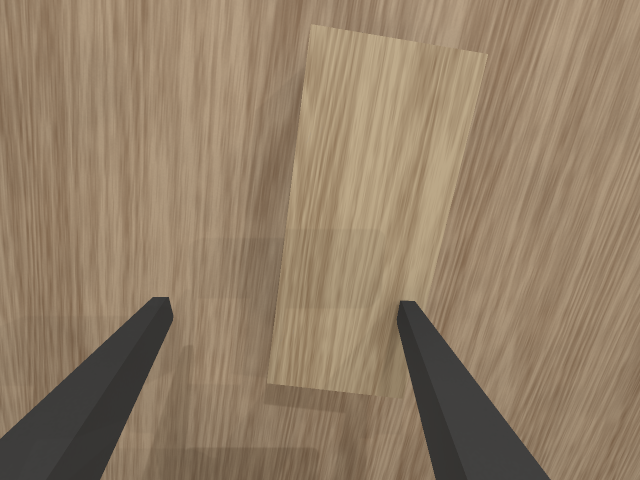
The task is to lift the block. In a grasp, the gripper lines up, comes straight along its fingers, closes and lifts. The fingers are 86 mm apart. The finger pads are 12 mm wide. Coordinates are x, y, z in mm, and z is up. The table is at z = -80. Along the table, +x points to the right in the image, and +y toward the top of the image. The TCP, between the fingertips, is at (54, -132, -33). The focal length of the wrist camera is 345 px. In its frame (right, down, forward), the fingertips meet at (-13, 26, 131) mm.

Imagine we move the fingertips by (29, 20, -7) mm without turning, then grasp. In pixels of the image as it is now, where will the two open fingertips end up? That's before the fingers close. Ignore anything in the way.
(248, 249) and (471, 253)

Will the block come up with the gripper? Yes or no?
Yes

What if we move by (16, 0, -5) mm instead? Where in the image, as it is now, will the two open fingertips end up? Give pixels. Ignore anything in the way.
(218, 301) and (436, 304)
